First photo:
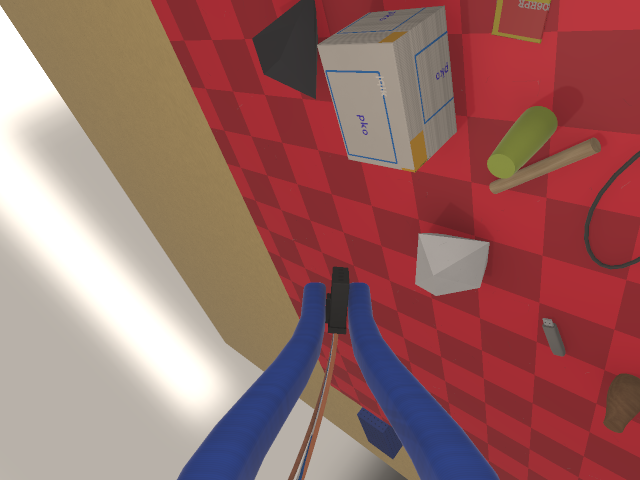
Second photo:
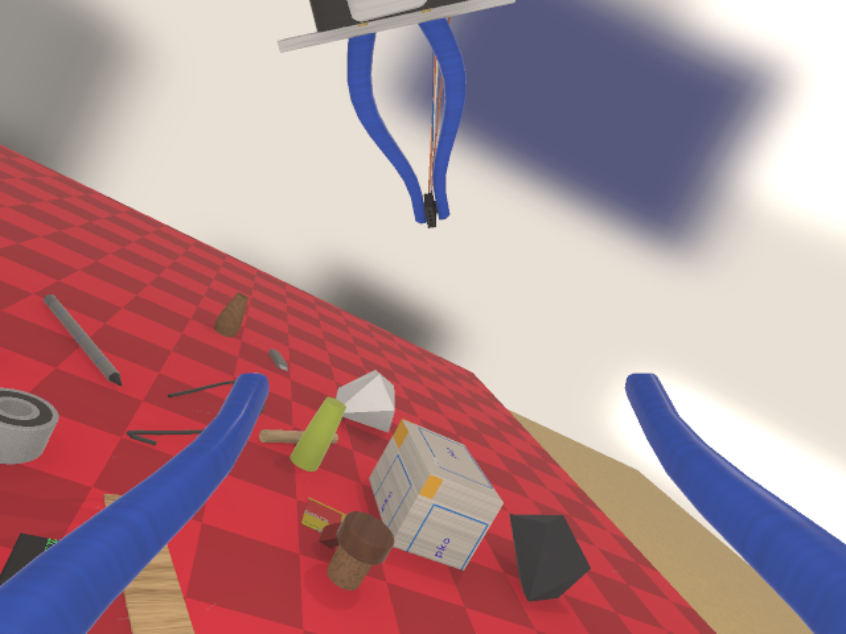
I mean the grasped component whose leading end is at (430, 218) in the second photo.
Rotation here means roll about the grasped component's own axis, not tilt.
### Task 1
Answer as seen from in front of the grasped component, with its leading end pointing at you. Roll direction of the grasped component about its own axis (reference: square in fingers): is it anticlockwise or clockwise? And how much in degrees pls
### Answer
0°
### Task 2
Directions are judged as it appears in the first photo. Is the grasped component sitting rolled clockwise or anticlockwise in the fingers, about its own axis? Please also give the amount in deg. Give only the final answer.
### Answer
0°
